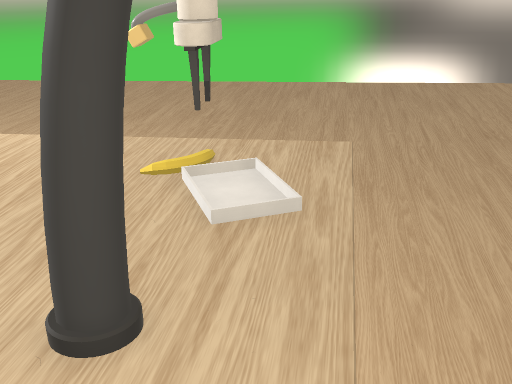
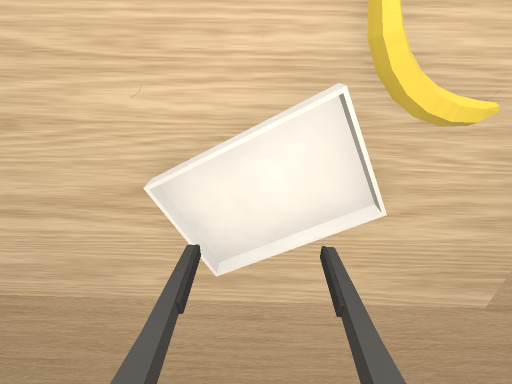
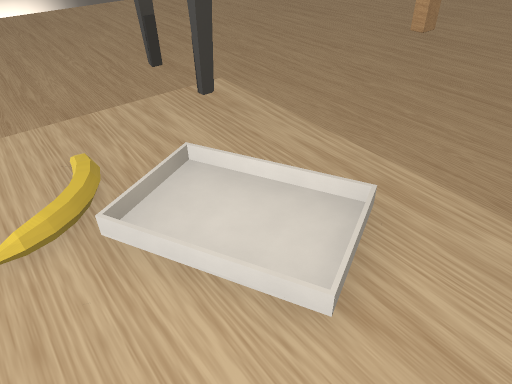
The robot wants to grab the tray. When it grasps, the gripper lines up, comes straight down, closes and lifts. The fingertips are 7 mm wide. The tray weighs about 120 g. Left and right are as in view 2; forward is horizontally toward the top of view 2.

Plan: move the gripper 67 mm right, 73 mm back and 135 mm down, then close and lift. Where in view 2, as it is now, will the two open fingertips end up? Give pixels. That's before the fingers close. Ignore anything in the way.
(295, 216) and (347, 217)

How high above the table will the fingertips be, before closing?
6 mm

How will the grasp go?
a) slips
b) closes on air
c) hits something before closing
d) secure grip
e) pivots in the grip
c
